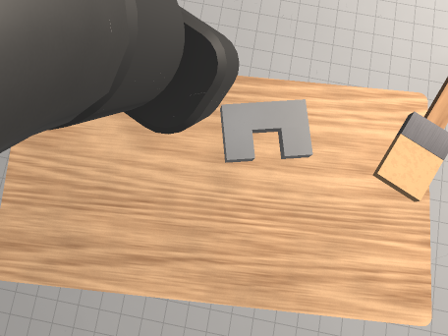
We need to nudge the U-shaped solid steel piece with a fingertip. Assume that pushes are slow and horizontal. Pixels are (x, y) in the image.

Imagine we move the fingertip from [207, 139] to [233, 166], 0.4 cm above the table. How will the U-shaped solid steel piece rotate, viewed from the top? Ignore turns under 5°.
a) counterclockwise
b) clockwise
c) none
a
